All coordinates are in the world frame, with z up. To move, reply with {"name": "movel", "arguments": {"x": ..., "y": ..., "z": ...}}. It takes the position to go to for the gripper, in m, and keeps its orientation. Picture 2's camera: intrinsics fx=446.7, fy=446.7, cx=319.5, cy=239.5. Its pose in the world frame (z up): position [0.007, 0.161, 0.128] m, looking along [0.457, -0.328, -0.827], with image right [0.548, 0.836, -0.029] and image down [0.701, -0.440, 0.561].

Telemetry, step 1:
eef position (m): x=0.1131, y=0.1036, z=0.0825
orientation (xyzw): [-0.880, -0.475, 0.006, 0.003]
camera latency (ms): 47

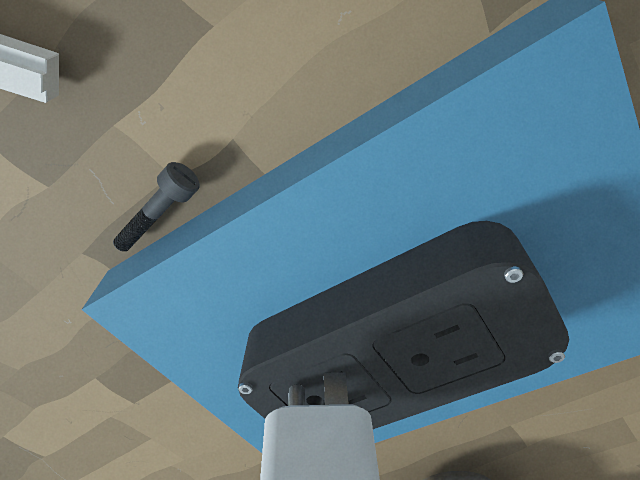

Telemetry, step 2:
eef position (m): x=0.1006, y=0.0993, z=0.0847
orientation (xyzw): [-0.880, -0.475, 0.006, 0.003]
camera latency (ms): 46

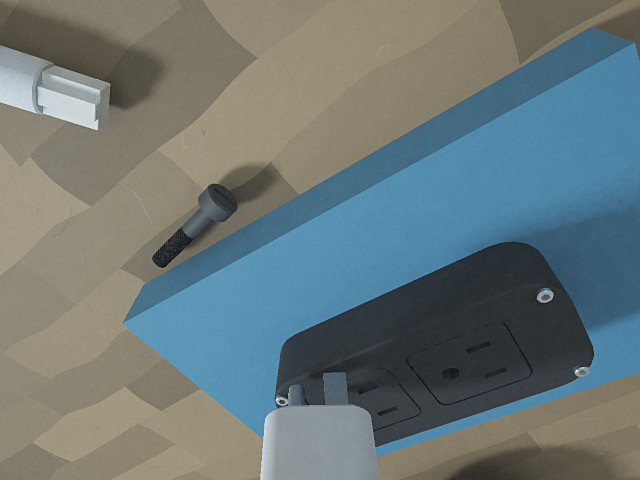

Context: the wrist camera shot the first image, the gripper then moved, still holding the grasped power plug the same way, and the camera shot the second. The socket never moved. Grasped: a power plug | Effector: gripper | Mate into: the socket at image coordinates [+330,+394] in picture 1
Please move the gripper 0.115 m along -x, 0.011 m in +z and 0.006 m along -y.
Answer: {"name": "movel", "arguments": {"x": -0.0144, "y": 0.0933, "z": 0.0957}}

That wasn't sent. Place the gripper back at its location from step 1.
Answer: {"name": "movel", "arguments": {"x": 0.1131, "y": 0.1036, "z": 0.0825}}
